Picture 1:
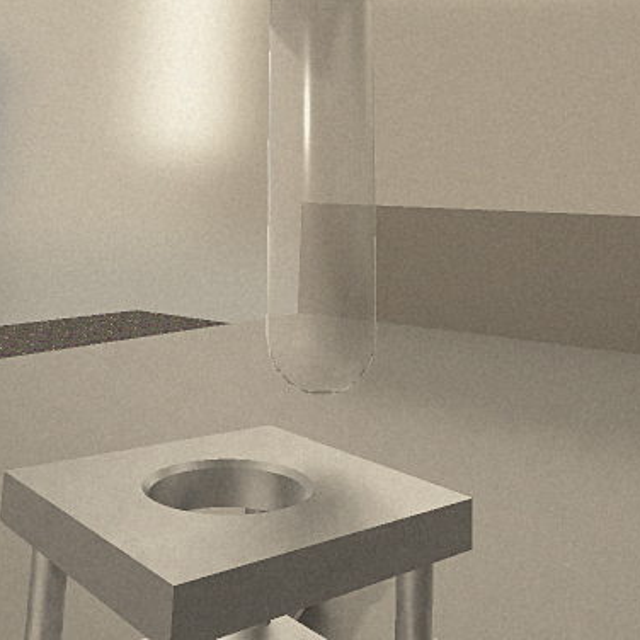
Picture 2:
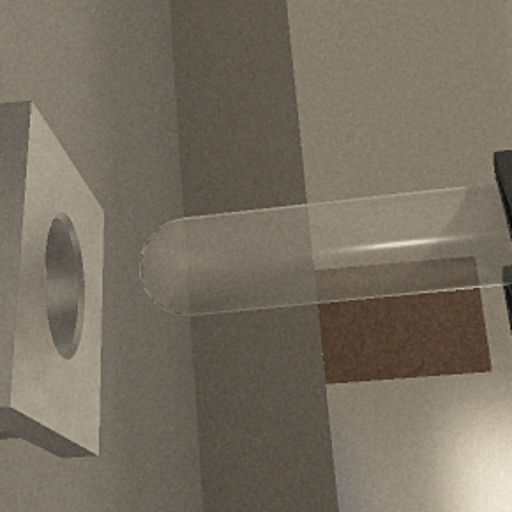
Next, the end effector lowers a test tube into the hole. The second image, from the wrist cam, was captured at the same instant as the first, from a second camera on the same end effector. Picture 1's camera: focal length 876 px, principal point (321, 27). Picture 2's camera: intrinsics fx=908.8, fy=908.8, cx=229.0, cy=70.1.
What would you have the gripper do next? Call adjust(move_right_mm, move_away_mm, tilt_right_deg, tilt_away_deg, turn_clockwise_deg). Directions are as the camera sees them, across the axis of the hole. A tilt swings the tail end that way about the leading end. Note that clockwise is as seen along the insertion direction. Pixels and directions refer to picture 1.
adjust(-13.6, -23.2, 2, 2, 0)
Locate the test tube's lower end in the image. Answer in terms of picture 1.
(321, 393)
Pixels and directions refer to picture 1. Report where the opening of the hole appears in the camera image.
(228, 484)
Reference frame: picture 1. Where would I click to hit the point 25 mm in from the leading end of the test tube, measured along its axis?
(321, 240)
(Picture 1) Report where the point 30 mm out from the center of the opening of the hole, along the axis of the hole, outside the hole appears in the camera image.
(240, 262)
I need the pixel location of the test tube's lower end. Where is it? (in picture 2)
(141, 271)
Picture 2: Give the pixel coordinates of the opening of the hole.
(66, 284)
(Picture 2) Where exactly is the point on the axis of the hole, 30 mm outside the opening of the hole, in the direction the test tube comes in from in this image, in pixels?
(245, 269)
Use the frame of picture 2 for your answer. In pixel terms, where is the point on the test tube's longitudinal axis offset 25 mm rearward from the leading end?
(268, 257)
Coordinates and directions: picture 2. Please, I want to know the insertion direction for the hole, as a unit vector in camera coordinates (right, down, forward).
[-0.99, 0.10, 0.08]
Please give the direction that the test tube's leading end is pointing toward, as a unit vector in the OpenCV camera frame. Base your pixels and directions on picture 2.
[-0.98, 0.13, 0.12]
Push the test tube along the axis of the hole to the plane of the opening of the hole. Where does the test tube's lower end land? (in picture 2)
(103, 274)
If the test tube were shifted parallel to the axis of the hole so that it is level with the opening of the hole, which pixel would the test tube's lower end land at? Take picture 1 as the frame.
(320, 441)
